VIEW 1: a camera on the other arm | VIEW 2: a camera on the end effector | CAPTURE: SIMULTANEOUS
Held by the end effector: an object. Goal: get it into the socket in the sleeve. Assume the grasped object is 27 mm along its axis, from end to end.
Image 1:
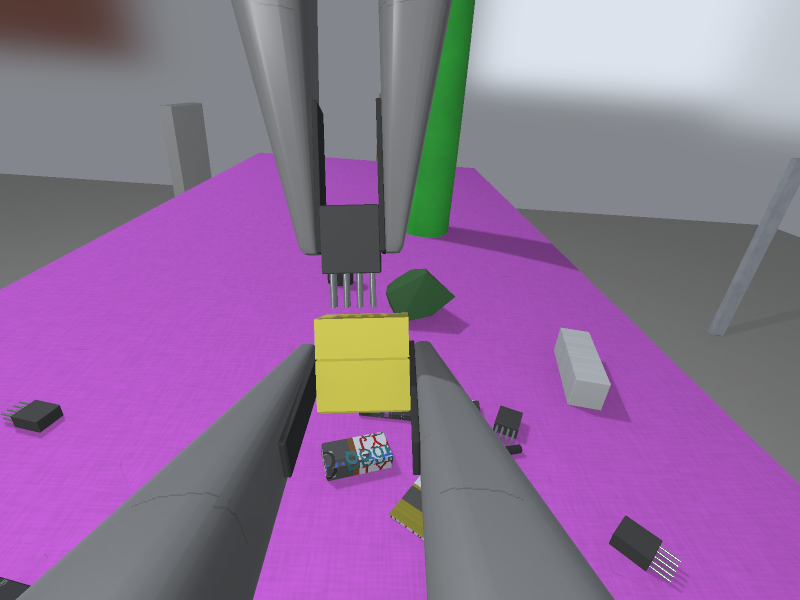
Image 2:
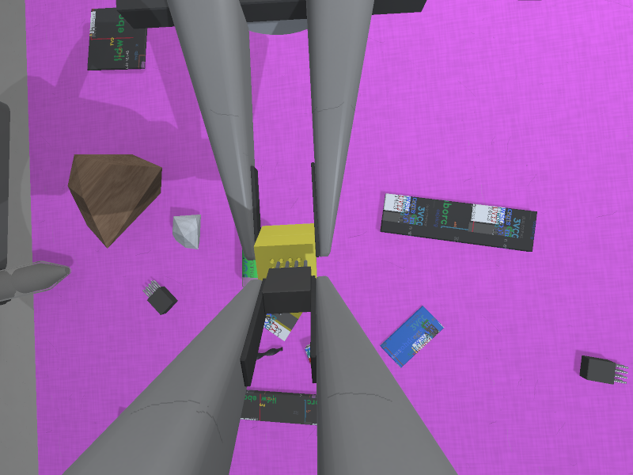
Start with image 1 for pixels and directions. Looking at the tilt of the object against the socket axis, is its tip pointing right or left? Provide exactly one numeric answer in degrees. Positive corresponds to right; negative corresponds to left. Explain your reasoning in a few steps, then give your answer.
Tip at (353, 307)
20 mm back along its center line: (351, 232)
If it were straight, that would be at (351, 232)
The difference has a component of 0.2 px left
At about 3.78 px/mm, that's 0.2 / 3.78 = 0.1 mm
Its rear end leans asin(0.1 / 20) = 0° that way
Answer: 0
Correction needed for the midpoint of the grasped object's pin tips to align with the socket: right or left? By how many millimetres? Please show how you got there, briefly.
Tip at (353, 307), socket at (364, 315)
Gap along the axis ≈ 2.4 mm
Pushed straight in, it lands at (354, 316)
Its miss has a component of 10.0 px left
Scale that way ≈ 3.73 px/mm
Offset = 10.0 / 3.73 = 2.7 mm
Answer: right, 2.7 mm
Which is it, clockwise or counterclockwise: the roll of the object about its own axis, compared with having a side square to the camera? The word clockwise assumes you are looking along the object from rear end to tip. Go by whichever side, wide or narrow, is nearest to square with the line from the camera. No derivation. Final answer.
clockwise
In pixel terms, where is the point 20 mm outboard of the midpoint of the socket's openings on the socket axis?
(362, 241)
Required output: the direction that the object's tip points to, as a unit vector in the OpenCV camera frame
[0.02, 1.00, 0.08]
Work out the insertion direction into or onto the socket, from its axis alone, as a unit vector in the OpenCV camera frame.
[0.03, 1.00, 0.04]
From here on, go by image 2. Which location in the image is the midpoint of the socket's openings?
(286, 264)
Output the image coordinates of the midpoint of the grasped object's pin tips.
(292, 266)
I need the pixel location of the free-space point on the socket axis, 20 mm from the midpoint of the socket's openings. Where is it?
(281, 290)
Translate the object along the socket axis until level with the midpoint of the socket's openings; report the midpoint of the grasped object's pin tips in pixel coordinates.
(292, 263)
